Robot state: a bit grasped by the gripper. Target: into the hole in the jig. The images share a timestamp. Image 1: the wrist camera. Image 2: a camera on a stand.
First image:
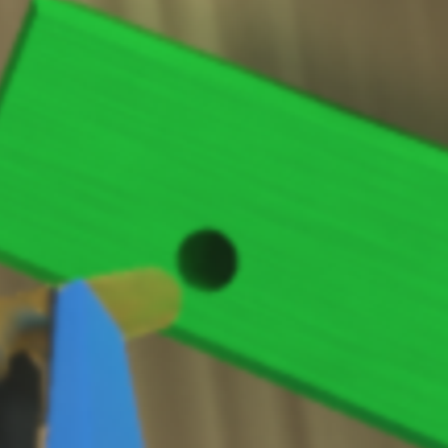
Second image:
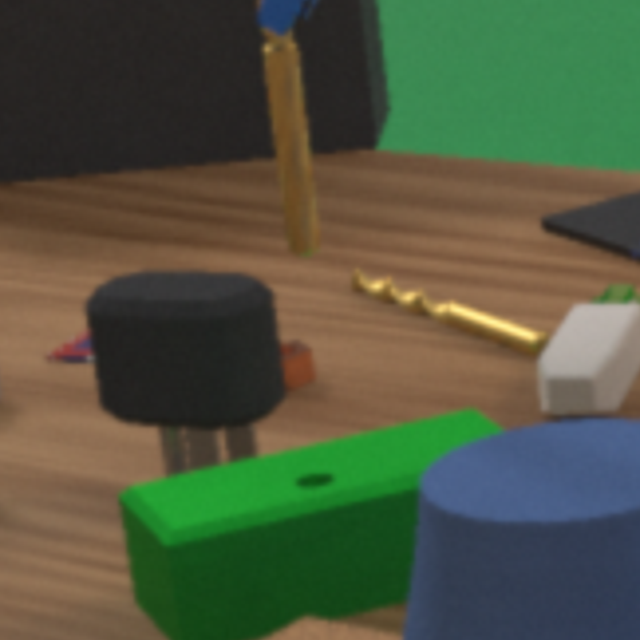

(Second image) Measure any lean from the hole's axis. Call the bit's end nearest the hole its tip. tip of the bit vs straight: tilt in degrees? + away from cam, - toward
-2°

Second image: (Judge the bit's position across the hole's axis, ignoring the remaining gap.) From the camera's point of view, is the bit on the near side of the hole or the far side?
The far side.

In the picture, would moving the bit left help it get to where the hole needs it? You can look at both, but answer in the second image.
Yes
